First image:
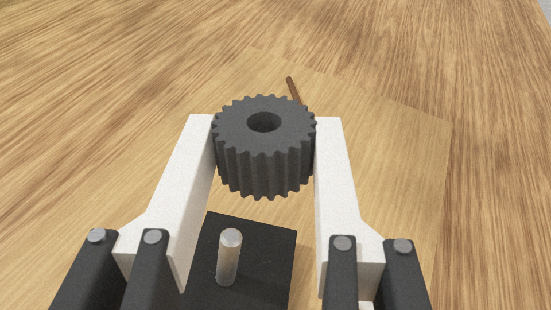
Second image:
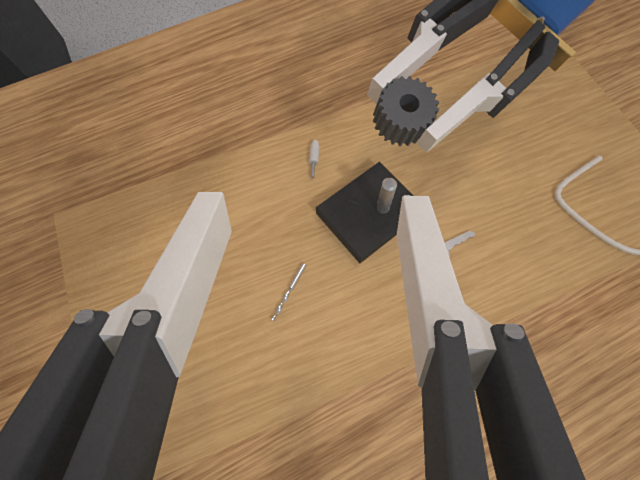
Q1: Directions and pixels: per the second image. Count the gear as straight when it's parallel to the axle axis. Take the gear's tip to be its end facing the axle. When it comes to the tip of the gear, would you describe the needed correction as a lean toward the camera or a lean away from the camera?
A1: Toward

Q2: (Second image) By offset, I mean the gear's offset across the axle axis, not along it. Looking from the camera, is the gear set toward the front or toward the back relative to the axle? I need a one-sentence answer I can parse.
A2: It is set toward the back.

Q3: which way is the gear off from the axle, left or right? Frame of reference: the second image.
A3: left

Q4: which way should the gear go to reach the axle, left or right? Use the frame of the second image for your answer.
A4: right

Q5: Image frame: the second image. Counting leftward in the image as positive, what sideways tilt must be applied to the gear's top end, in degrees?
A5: 8°
